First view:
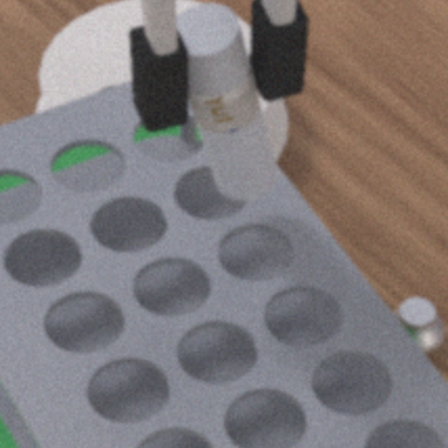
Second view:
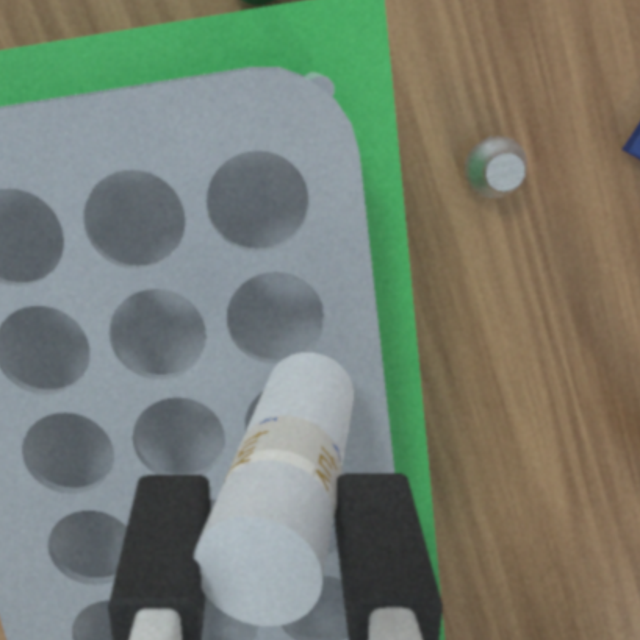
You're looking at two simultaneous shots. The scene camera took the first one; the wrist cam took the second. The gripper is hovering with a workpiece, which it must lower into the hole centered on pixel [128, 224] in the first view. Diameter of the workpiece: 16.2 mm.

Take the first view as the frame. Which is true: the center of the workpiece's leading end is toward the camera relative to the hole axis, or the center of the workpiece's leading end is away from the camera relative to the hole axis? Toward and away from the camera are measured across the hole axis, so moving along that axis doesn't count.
away
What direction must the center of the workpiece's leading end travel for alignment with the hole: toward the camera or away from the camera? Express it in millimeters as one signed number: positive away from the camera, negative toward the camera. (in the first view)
-3
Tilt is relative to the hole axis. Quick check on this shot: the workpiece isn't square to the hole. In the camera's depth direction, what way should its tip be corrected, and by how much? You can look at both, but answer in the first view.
Toward the camera, 4°
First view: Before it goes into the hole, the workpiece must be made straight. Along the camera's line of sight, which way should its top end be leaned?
Away from the camera
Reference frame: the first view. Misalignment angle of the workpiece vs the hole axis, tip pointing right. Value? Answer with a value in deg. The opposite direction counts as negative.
+11
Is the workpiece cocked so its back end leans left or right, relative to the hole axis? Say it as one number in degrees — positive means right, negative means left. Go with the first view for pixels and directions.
-11
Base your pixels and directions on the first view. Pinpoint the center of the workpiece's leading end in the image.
[247, 178]
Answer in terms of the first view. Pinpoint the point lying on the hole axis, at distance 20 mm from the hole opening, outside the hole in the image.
[122, 167]
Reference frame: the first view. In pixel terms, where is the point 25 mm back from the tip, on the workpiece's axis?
[227, 109]
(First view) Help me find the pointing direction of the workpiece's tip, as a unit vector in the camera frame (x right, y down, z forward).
[0.11, 0.48, 0.87]
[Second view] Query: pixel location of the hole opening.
[157, 335]
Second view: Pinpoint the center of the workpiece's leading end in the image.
[310, 389]
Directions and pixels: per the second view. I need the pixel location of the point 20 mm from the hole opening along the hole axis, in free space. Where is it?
[142, 377]
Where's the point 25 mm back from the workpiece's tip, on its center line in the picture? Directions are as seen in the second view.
[290, 460]
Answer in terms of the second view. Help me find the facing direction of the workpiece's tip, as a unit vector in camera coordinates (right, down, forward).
[0.21, -0.29, 0.93]
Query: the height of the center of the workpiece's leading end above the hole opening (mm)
12
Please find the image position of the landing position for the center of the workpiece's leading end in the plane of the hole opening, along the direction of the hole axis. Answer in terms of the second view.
[307, 363]
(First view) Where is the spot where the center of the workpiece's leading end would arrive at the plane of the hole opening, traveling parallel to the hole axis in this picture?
[247, 212]
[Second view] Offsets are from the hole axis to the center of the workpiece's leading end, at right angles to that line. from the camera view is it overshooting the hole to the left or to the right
to the right
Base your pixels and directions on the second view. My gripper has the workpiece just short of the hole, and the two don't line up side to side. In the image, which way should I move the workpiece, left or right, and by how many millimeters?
Left, 31 mm
